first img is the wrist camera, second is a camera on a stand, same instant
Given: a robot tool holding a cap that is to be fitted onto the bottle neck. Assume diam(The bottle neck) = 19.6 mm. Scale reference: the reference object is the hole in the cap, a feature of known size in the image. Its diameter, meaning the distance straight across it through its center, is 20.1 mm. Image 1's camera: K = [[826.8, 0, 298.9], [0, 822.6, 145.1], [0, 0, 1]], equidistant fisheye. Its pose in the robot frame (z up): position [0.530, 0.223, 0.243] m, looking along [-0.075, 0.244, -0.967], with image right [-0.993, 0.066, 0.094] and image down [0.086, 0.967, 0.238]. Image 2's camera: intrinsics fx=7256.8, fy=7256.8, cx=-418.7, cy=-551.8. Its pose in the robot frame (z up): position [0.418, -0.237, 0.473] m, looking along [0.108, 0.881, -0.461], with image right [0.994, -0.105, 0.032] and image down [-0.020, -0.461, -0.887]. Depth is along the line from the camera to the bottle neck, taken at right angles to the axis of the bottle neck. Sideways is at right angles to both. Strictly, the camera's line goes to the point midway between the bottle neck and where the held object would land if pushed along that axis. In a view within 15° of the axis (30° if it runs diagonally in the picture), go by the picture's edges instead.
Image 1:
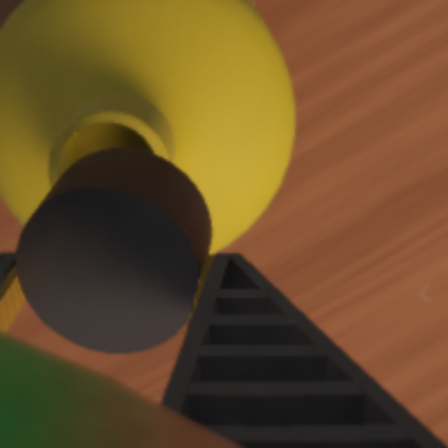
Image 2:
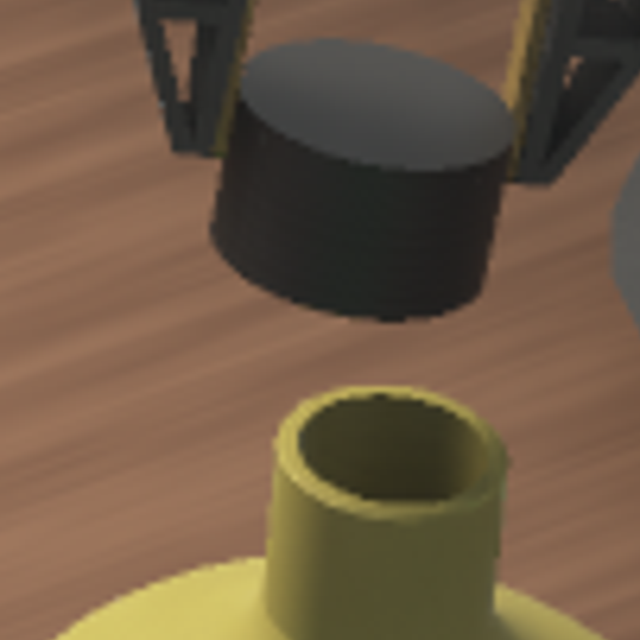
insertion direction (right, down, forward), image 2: [-0.03, 0.89, 0.46]
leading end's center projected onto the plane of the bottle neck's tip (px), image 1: (140, 189)
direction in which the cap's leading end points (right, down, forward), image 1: [0.01, -0.33, 0.94]
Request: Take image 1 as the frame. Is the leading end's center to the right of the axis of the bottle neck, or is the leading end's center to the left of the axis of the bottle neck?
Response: right
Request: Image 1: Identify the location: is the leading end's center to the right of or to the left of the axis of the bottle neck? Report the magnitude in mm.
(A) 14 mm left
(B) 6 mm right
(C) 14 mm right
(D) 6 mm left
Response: B
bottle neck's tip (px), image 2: (393, 449)
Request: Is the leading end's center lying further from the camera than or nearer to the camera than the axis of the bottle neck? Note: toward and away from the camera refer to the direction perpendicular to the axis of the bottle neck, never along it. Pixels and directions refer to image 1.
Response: further
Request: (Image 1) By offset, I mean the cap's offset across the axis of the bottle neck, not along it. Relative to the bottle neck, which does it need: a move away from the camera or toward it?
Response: toward
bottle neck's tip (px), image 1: (108, 171)
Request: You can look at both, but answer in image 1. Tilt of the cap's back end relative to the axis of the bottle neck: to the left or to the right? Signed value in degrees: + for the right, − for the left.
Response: -3
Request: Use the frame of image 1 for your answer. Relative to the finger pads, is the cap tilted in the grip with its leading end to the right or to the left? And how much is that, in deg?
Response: 0°
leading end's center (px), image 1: (128, 226)
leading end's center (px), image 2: (346, 255)
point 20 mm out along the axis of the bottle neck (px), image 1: (89, 211)
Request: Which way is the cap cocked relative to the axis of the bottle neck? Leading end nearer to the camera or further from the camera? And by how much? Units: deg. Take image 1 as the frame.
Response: nearer, 8°
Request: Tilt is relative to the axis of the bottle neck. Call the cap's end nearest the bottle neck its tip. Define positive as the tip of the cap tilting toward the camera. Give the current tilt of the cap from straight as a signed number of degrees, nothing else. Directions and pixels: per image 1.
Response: 8
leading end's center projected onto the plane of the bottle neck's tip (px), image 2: (330, 427)
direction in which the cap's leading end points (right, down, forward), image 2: [-0.14, 0.92, 0.36]
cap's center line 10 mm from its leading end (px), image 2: (367, 148)
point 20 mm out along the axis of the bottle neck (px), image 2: (413, 250)
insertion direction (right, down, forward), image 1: [-0.09, -0.24, 0.97]
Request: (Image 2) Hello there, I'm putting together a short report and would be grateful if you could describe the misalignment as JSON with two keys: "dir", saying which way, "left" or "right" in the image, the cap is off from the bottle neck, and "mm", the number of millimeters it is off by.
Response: {"dir": "left", "mm": 5}
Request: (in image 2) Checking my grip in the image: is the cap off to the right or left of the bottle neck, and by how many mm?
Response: Left, 5 mm
